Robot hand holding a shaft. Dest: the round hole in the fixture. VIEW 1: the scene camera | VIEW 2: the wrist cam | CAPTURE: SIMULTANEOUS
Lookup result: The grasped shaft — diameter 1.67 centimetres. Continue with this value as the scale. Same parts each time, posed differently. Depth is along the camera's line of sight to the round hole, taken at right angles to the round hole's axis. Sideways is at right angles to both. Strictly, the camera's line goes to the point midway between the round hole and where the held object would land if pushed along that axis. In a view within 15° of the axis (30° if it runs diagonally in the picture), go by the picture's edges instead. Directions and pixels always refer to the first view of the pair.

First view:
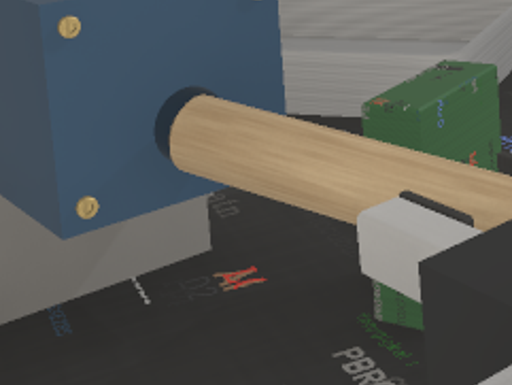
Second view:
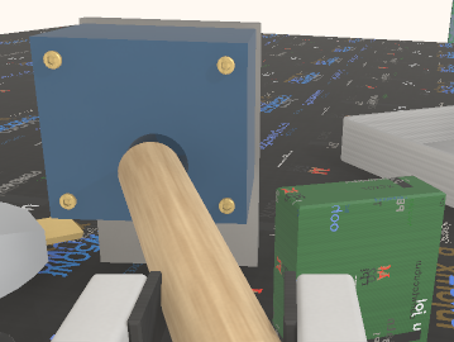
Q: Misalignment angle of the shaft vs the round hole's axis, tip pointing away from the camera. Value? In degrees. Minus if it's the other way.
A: -21
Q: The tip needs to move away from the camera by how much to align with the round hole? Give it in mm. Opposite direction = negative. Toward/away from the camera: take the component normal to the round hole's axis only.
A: 1.1
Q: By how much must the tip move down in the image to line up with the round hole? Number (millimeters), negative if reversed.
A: -1.3
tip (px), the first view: (189, 131)
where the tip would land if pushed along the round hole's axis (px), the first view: (183, 128)
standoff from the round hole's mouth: 2.5 mm

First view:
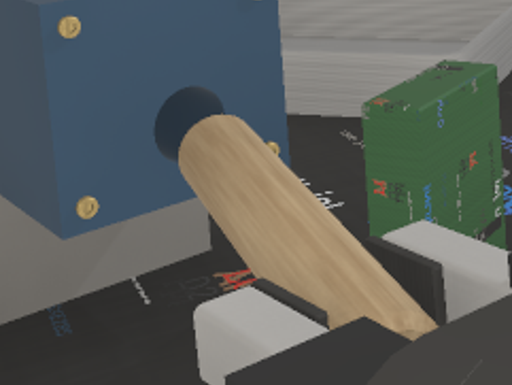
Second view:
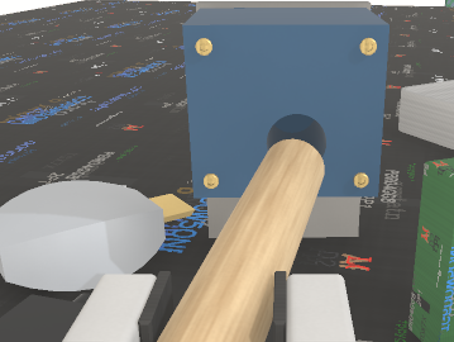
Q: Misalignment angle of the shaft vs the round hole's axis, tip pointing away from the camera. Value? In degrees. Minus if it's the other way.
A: 7
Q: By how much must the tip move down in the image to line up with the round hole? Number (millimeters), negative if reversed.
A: -2.5
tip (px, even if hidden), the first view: (214, 149)
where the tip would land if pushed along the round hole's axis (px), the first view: (188, 137)
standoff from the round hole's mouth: 11.6 mm

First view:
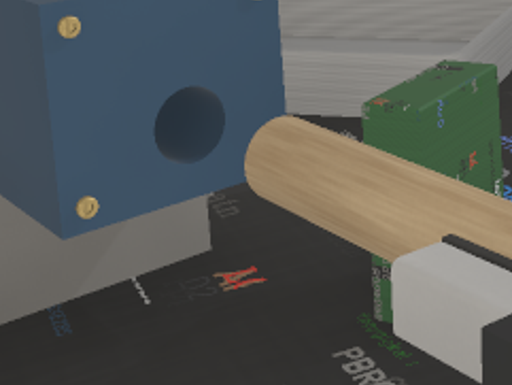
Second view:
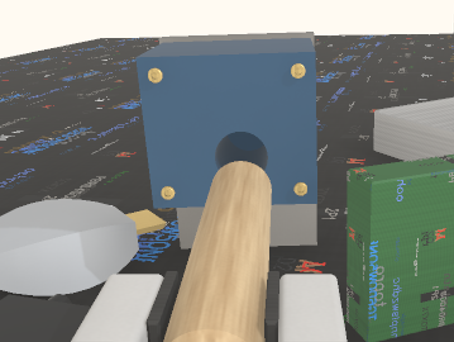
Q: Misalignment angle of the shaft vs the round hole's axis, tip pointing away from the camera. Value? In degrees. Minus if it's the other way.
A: -1
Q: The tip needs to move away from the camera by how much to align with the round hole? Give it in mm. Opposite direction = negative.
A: -1.9
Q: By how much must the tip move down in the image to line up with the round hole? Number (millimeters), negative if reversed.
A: 1.2
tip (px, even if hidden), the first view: (275, 155)
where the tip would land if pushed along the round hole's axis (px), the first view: (199, 123)
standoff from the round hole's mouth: 31.5 mm

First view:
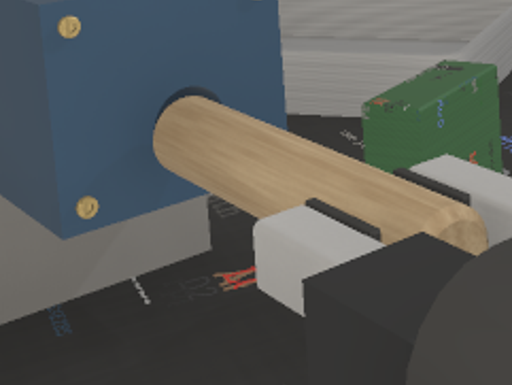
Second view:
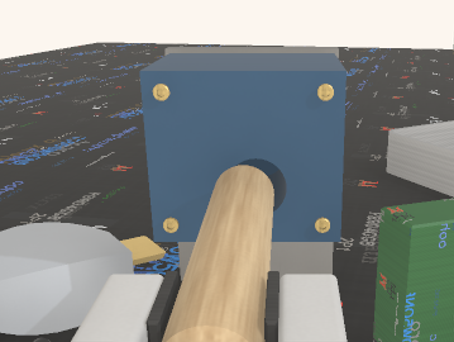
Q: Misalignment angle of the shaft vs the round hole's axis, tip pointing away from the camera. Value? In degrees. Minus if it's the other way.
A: 0
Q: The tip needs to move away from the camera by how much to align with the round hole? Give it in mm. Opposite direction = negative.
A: 2.5
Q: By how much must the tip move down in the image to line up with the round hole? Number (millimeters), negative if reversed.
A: -1.9
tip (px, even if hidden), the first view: (184, 132)
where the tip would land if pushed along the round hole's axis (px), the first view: (177, 129)
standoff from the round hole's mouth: 3.3 mm

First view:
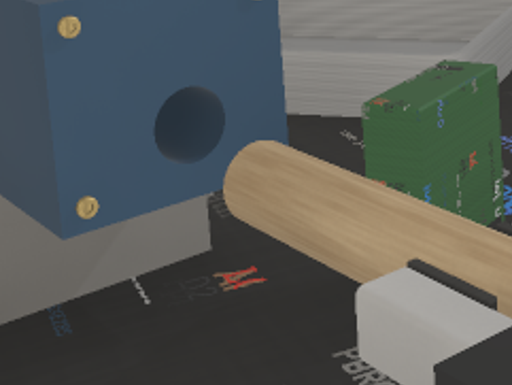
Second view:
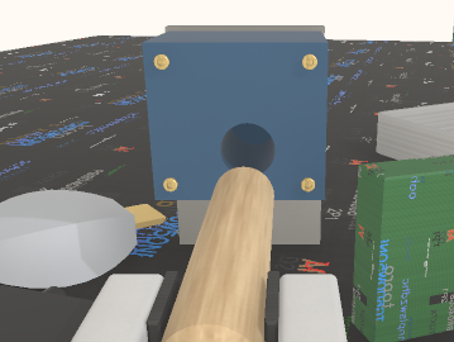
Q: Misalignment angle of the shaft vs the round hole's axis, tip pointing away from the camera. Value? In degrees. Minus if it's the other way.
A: 0
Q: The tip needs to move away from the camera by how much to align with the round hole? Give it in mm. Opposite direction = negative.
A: -3.8
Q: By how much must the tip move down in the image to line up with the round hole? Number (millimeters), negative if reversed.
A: -4.6
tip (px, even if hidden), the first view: (254, 178)
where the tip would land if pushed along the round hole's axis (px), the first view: (194, 150)
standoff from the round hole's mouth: 25.6 mm

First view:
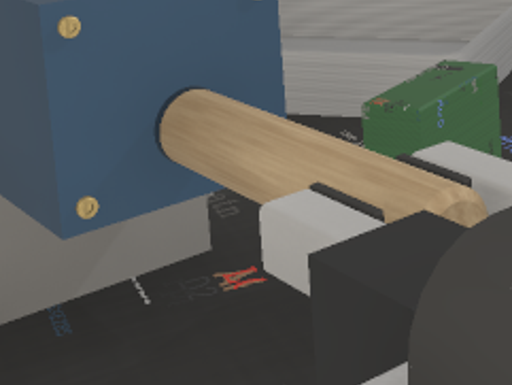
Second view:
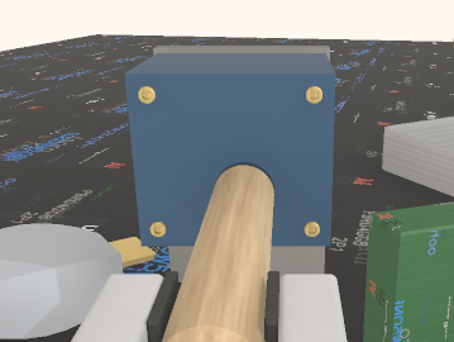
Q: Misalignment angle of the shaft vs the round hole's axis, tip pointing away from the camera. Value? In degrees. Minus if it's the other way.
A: 0
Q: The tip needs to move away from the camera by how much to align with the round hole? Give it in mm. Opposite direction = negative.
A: 0.0
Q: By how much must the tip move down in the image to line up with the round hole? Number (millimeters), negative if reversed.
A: 0.0
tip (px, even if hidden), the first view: (190, 125)
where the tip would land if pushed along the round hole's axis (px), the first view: (190, 125)
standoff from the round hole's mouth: 0.1 mm
